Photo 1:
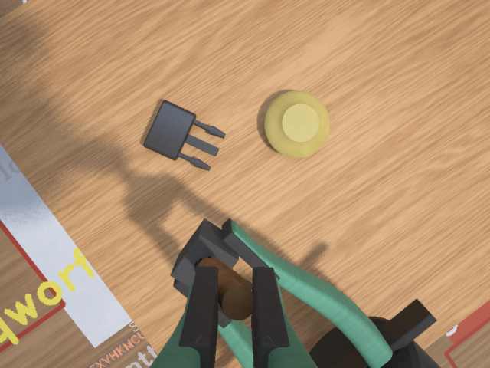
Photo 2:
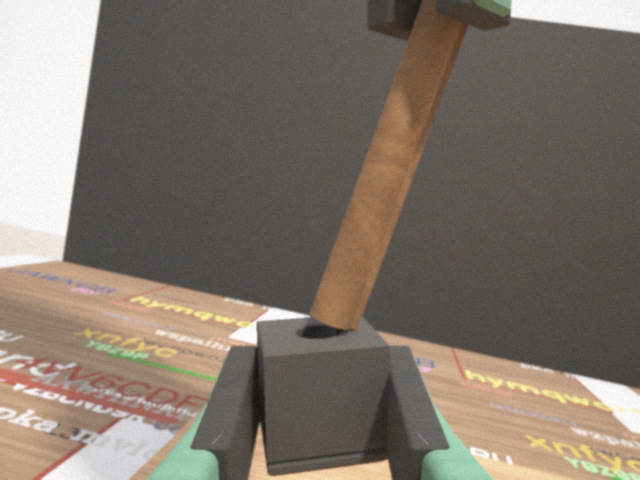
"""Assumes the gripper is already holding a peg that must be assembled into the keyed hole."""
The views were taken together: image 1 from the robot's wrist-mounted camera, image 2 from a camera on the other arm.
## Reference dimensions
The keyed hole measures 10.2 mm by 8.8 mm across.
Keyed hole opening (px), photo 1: (204, 268)
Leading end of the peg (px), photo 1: (208, 267)
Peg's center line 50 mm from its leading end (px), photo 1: (226, 288)
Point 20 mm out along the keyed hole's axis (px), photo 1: (198, 291)
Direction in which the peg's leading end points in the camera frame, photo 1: [-0.20, 0.09, 0.97]
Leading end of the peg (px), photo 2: (329, 320)
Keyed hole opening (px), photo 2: (317, 331)
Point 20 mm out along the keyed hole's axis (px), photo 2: (315, 231)
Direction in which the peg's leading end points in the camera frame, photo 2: [-0.34, 0.94, 0.05]
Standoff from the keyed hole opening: 2.2 mm
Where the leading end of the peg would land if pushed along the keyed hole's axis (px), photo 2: (330, 331)
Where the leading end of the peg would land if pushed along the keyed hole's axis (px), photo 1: (208, 265)
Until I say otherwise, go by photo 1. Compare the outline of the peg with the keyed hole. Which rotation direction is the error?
Counterclockwise
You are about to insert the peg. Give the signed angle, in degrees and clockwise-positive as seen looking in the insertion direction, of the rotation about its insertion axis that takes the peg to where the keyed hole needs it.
+2.9°
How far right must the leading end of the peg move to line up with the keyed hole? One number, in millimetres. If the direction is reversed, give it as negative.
-1.7
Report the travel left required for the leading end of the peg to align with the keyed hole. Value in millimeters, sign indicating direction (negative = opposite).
1.7
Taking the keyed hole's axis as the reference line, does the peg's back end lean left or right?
Right
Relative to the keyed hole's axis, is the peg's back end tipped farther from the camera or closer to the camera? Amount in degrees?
Closer, 20.0 degrees
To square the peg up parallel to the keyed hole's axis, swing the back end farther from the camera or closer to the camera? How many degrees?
Farther, 20.0 degrees
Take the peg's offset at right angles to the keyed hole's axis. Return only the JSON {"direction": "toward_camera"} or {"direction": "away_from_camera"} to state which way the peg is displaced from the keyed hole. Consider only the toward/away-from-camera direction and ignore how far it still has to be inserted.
{"direction": "toward_camera"}
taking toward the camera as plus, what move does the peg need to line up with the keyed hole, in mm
-1.8 mm
